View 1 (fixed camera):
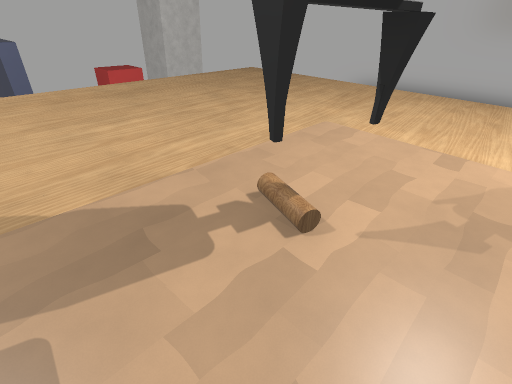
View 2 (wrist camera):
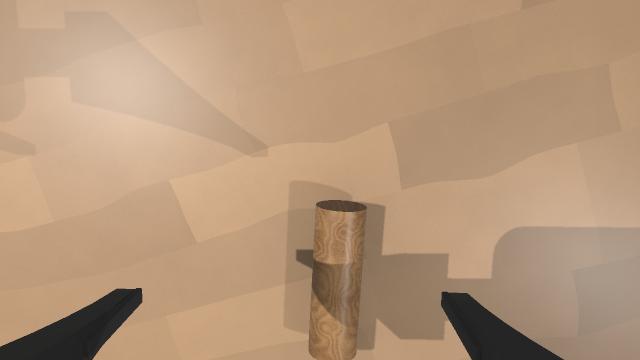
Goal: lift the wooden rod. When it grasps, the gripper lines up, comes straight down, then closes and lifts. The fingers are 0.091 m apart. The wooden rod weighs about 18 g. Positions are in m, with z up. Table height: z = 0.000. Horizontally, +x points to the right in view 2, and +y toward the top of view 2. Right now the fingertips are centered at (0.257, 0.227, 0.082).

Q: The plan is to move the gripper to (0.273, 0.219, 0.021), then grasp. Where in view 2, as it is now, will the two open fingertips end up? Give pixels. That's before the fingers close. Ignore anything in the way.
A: (235, 253) and (441, 256)

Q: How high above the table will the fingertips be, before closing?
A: 0.021 m

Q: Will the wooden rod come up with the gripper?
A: No.

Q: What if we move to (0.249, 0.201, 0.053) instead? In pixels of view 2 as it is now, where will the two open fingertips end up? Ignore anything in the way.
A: (157, 327) and (396, 330)

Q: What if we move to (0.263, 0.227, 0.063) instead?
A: (182, 271) and (444, 274)

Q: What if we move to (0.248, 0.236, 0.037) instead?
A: (163, 226) and (390, 229)

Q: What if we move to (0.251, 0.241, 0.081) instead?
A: (123, 249) and (423, 253)

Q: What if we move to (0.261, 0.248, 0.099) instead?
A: (128, 247) and (477, 250)

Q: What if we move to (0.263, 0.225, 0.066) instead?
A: (179, 278) and (446, 281)
